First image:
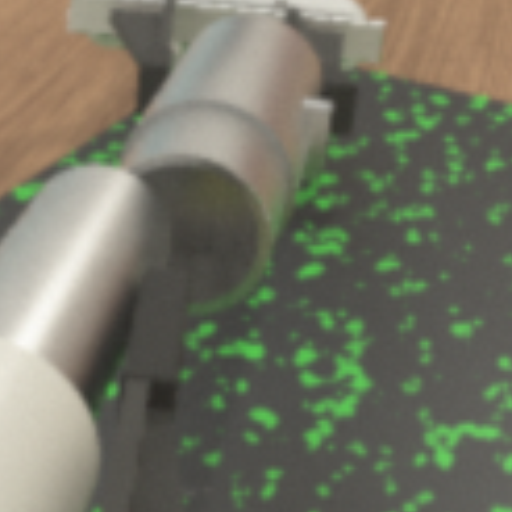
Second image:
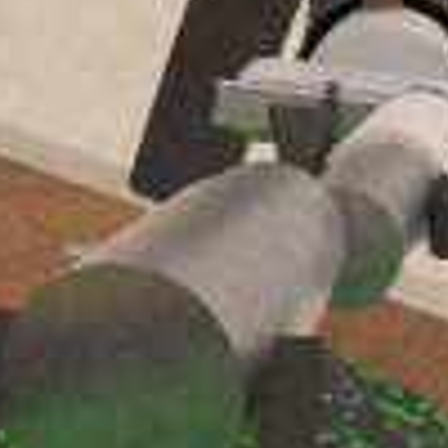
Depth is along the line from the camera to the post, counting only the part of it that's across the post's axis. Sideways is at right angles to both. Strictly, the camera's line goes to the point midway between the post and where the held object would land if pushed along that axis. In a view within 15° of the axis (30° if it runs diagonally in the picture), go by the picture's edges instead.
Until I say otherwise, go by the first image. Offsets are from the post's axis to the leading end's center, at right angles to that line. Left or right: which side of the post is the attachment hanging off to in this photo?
right

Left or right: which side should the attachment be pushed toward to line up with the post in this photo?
left

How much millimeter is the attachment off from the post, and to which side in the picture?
12.9 mm to the right
